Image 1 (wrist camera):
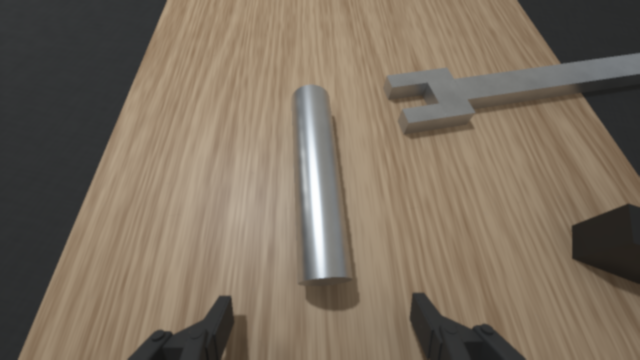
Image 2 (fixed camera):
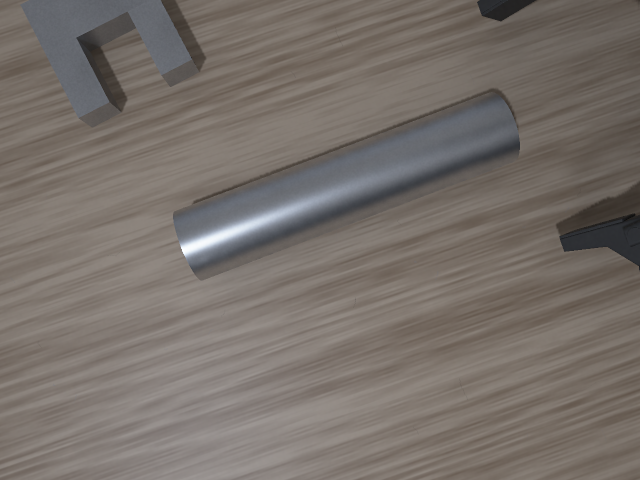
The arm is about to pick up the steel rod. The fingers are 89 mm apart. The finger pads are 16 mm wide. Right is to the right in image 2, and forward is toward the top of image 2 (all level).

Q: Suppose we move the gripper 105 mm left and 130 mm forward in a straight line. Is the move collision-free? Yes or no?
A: No
